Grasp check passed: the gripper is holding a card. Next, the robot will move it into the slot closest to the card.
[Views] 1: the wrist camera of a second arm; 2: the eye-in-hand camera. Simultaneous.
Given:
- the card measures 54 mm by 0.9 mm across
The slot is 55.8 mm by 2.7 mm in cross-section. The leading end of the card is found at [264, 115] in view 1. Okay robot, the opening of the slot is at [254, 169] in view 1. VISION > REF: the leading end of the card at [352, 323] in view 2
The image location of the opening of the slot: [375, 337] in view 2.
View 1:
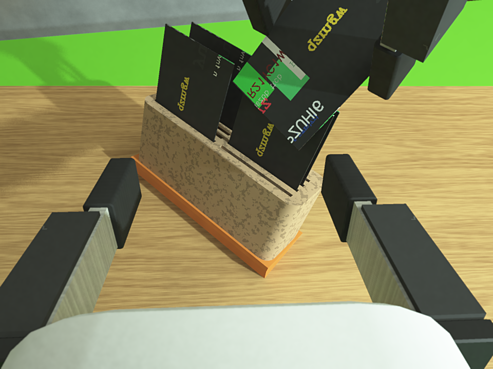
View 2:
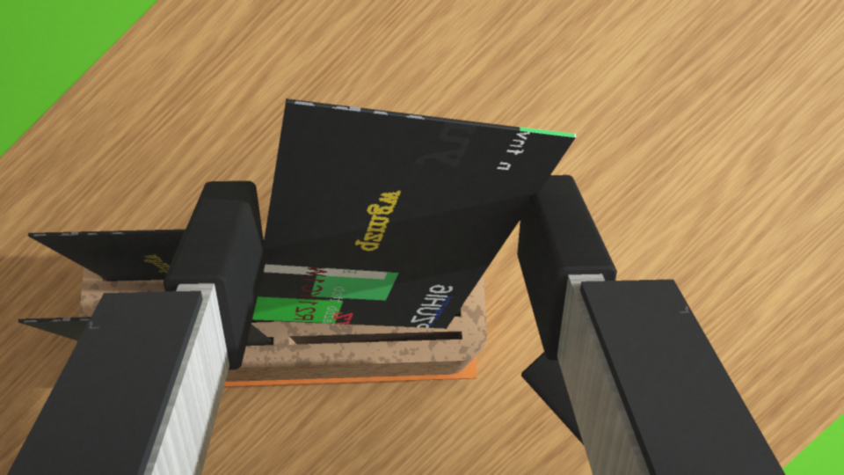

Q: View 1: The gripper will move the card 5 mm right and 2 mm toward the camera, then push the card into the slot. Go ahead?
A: No. Swing the card's rear end 19° left and 9° toward the camera, pivoting on its tip. Then make that move, and guide it straight in.
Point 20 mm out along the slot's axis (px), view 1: [264, 143]
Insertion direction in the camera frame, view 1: [-0.27, 0.74, 0.62]
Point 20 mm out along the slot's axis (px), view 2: [374, 328]
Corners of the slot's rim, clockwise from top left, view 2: [288, 336], [462, 330], [462, 339], [288, 344]
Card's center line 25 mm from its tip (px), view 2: [370, 280]
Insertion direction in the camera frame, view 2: [-0.03, 0.27, 0.96]
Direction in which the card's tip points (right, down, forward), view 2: [-0.26, 0.52, 0.81]
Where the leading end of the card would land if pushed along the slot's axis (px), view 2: [358, 340]
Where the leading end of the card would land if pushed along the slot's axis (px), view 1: [246, 165]

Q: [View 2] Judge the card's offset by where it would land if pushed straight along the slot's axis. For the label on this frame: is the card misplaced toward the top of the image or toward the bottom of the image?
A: Bottom

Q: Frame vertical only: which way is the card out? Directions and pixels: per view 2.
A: Toward the bottom
